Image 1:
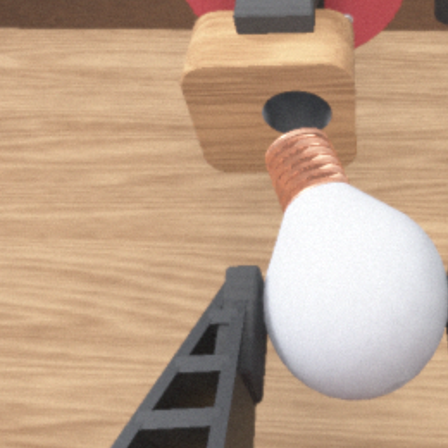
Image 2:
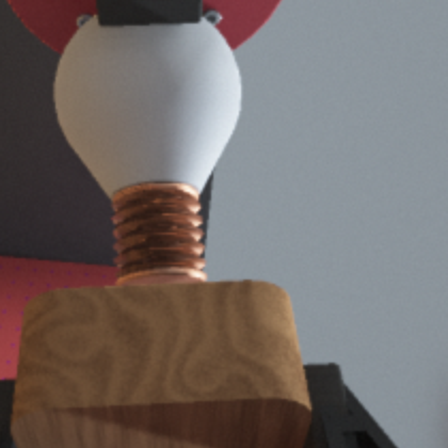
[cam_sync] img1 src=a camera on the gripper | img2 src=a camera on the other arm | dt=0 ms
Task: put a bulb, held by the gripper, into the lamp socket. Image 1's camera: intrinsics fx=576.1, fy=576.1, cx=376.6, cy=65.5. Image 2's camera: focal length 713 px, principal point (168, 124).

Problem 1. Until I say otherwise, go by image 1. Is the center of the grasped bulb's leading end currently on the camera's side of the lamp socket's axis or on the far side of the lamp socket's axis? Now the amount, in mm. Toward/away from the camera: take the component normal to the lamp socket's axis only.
Far side, 2.8 mm
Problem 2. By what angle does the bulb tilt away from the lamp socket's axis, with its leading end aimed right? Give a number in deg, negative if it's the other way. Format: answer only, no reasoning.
-21
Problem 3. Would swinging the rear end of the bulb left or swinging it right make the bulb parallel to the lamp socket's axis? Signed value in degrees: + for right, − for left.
-21
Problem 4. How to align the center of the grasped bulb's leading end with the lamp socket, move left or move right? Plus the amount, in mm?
Left, 0.4 mm
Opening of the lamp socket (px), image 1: (297, 114)
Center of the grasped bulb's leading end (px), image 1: (296, 149)
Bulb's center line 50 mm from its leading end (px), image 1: (378, 347)
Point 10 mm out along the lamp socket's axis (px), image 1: (295, 145)
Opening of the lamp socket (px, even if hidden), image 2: (180, 329)
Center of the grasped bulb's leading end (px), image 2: (161, 284)
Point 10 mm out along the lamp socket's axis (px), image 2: (177, 279)
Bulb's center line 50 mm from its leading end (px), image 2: (144, 45)
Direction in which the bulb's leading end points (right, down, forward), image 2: [0.07, 0.91, -0.41]
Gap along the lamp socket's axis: 8.9 mm
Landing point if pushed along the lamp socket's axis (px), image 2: (163, 329)
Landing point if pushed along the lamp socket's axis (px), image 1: (298, 121)
